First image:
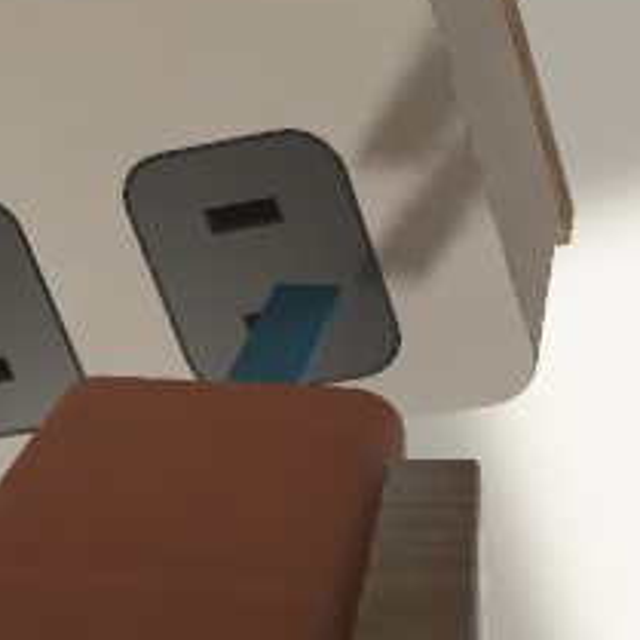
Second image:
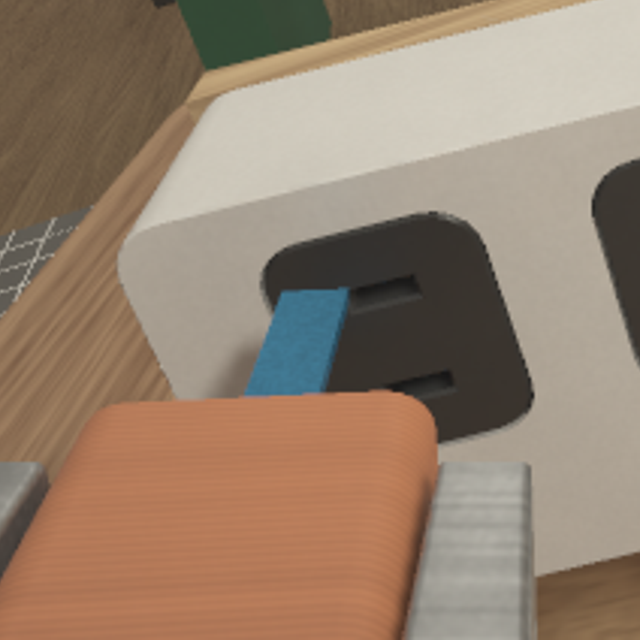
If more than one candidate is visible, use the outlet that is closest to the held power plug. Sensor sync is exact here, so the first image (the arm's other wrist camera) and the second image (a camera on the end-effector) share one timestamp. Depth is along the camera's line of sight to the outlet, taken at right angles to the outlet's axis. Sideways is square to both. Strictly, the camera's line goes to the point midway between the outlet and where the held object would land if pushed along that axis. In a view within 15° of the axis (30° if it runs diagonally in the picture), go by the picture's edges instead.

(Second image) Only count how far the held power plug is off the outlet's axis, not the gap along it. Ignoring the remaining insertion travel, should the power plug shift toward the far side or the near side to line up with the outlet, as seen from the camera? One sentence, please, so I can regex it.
It should shift toward the far side.
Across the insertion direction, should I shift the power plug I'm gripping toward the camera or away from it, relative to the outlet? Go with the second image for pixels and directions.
I should shift it away from the camera.
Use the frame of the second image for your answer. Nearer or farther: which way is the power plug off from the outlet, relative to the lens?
Nearer
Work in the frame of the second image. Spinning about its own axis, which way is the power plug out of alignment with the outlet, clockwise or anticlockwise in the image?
It's out clockwise.
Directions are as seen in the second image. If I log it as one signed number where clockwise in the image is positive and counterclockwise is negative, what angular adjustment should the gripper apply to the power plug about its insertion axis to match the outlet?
-14°
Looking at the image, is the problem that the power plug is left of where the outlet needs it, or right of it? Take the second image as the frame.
It's left of it.
